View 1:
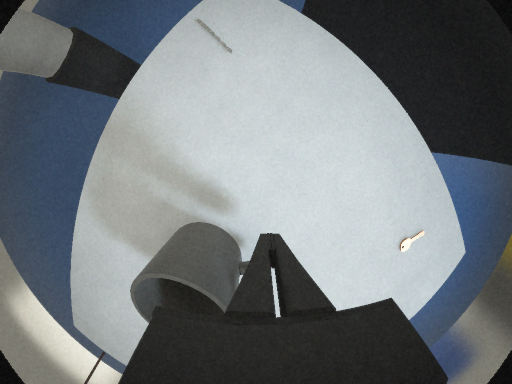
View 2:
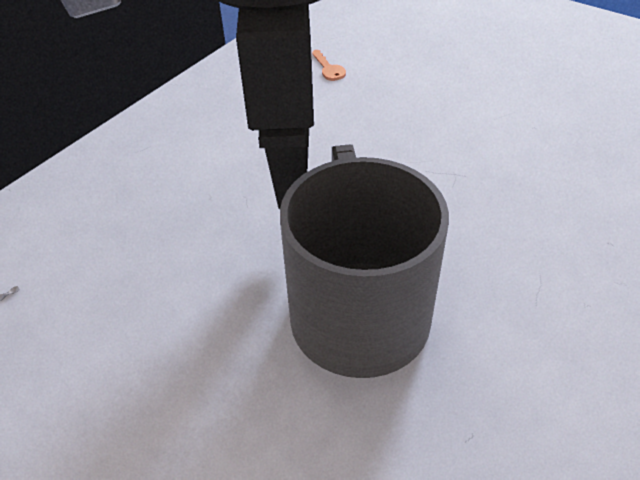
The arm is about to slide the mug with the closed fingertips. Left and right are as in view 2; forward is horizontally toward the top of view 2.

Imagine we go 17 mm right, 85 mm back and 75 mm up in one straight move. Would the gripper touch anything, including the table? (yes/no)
yes
